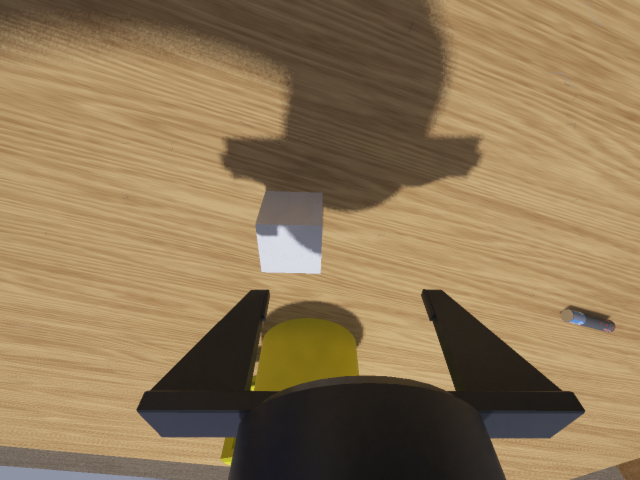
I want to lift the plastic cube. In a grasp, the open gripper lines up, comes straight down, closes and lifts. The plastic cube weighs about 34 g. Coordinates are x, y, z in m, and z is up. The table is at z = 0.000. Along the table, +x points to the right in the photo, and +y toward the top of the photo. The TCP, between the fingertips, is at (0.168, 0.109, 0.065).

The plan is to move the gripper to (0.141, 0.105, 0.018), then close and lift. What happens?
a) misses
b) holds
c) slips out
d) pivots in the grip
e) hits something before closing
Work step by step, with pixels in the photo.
Open fingertips: (235, 235) and (351, 235)
Their height above the table: 0.018 m
Way in: clear.
The fingers overlap it by 0.015 m from their tips.
Width at the pads: 0.033 m
Once gripped, the pads press on it head-on.
Weight: about 34 g
Center of mass: (292, 231), 0.002 m horizontally from the middle of where it's gripped
The pads can hold that.
Answer: b

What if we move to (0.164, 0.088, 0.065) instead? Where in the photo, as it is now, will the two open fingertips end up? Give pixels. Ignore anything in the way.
(266, 321) and (404, 320)

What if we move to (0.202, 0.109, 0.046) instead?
(343, 263) and (479, 262)

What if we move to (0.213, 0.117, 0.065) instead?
(372, 280) and (530, 280)

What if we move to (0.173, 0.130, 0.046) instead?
(282, 228) and (431, 228)

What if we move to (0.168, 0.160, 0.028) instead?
(269, 149) and (424, 148)

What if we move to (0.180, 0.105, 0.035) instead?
(301, 255) and (427, 255)

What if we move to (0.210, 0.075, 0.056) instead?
(357, 323) and (482, 323)
